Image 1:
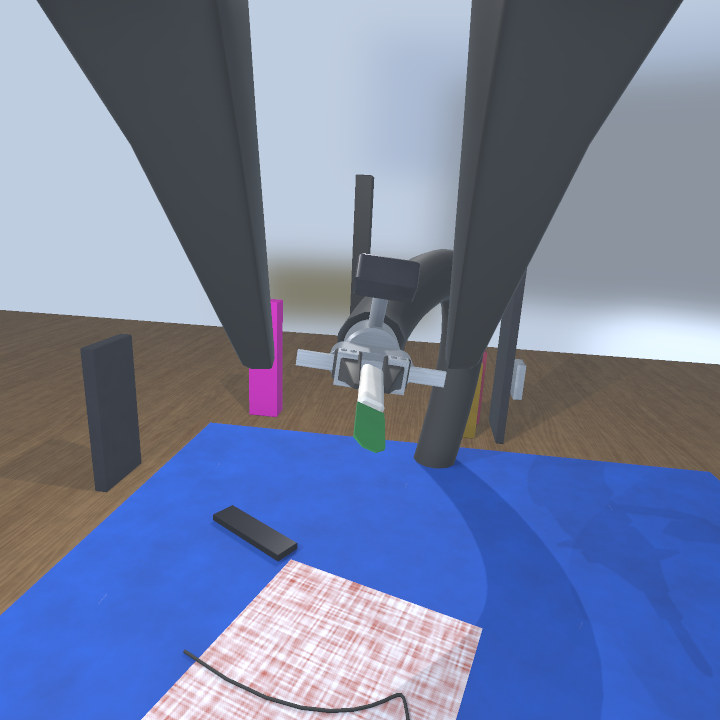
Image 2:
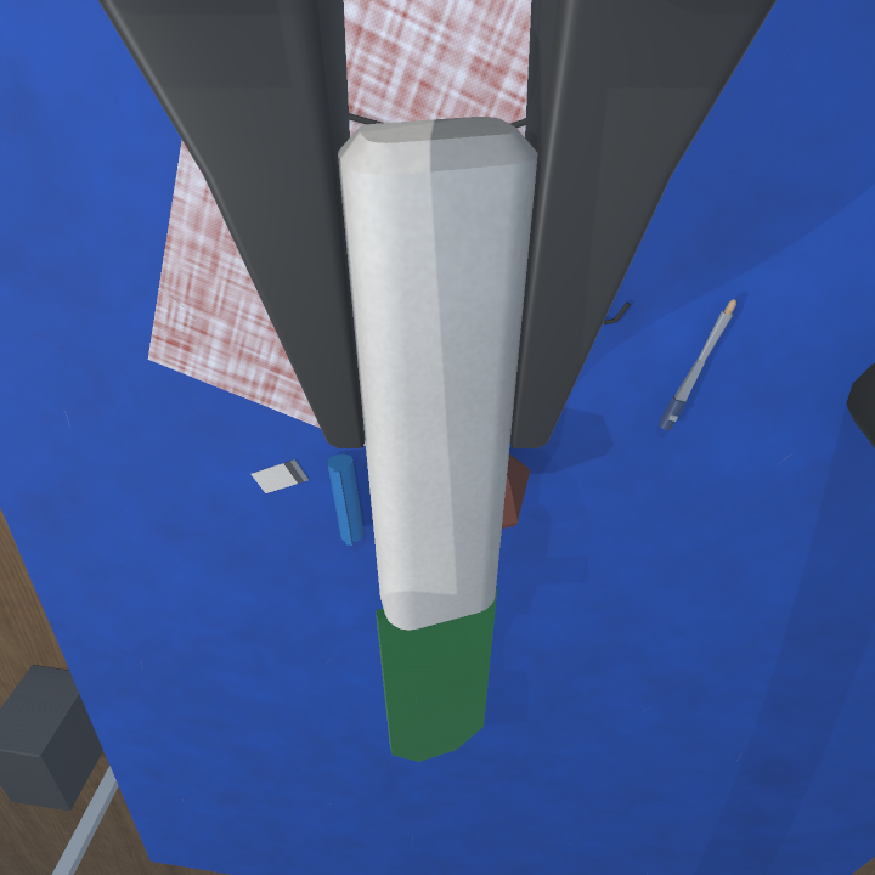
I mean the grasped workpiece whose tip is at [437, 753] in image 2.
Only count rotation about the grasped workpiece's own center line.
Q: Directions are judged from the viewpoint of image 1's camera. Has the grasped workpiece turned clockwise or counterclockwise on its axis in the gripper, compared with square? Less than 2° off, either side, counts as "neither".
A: Clockwise

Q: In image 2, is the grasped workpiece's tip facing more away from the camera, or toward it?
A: Away

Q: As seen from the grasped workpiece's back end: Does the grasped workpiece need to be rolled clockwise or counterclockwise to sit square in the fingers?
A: Clockwise

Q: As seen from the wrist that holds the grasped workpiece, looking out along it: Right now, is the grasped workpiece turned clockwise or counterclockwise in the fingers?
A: Counterclockwise

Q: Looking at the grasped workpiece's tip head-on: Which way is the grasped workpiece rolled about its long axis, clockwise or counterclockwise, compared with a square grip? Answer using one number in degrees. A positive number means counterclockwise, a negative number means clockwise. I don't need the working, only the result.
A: -17
